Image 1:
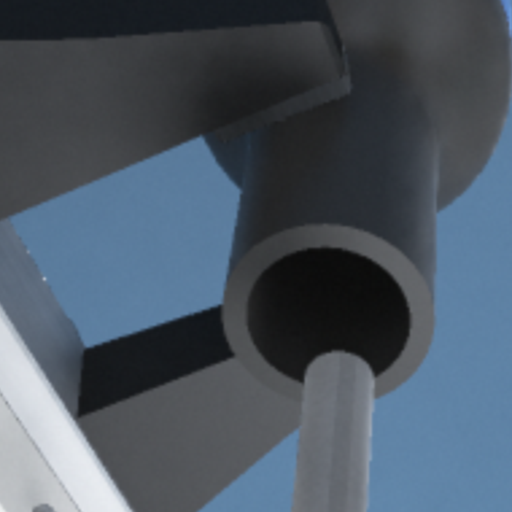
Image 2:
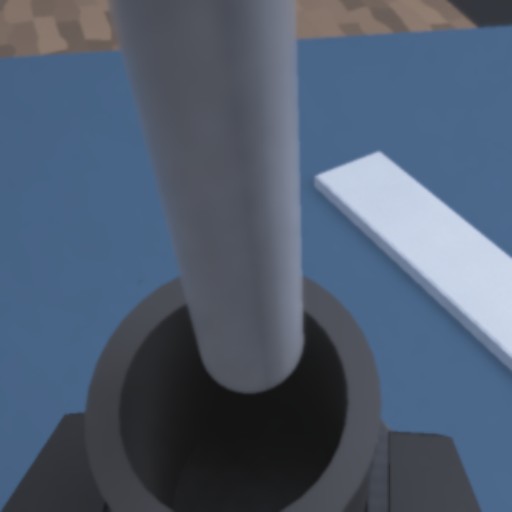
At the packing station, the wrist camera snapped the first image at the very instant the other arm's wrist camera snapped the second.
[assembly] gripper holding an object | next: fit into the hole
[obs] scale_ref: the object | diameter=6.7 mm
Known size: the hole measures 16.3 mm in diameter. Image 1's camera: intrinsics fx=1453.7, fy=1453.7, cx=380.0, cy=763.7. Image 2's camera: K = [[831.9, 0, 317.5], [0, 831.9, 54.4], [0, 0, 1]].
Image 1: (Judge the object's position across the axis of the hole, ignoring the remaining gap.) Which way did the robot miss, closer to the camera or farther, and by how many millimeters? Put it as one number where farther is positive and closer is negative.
+1 mm

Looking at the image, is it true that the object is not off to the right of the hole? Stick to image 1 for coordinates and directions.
No
